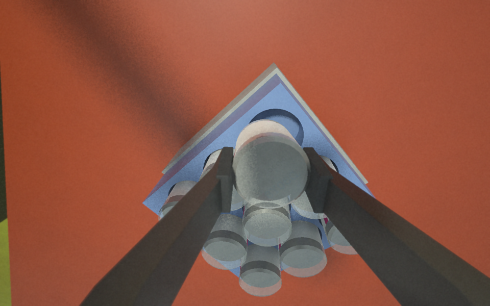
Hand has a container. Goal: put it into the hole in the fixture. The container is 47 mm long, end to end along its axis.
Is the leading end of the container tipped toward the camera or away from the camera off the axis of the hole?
Away
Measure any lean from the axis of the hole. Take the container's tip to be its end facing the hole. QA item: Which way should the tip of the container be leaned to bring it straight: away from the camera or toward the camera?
The tip should be leaned 7.5° toward the camera.
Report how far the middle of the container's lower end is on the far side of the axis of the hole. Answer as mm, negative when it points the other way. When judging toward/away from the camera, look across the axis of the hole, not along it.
1.1
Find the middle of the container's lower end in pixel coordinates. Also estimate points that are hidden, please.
(264,146)
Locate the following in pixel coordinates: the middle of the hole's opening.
(274,137)
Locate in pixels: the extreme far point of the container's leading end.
(265,169)
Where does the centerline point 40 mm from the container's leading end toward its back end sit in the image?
(269,170)
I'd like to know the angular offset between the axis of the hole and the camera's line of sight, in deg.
22.3°
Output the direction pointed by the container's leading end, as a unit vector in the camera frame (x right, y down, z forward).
[0.01, -0.32, 0.95]
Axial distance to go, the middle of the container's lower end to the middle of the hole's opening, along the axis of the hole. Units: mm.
12.4 mm
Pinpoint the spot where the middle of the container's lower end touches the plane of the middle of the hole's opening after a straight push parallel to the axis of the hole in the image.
(263,139)
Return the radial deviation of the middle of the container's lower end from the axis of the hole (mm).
7.3 mm
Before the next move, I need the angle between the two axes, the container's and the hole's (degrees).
8.8°
